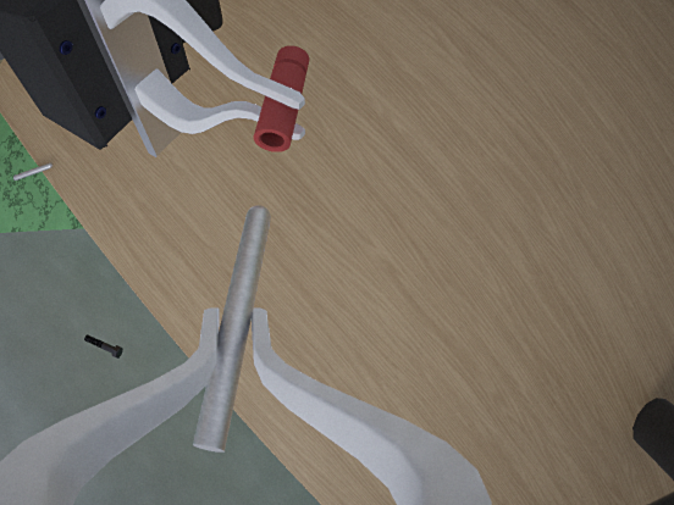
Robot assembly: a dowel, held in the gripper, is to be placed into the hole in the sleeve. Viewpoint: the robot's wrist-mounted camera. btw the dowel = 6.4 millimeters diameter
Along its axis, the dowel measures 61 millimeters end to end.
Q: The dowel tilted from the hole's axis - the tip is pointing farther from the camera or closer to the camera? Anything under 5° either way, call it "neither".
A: farther
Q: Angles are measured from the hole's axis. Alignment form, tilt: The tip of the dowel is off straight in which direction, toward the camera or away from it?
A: The tip is off straight by 13° away from the camera.
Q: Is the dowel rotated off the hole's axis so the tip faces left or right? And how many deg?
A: 1° left
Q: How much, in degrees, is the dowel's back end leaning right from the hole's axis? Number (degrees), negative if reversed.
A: 1
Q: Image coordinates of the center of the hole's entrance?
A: (271, 140)
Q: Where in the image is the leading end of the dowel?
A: (260, 208)
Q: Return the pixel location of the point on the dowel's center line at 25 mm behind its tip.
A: (242, 291)
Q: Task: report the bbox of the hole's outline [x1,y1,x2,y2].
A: [260, 133, 283, 148]
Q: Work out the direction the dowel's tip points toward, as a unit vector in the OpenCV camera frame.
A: [0.18, -0.85, 0.49]
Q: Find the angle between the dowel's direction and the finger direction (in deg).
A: 38
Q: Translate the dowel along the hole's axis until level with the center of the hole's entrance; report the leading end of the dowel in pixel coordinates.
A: (276, 142)
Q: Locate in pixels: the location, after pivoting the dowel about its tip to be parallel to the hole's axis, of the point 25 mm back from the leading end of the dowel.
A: (238, 299)
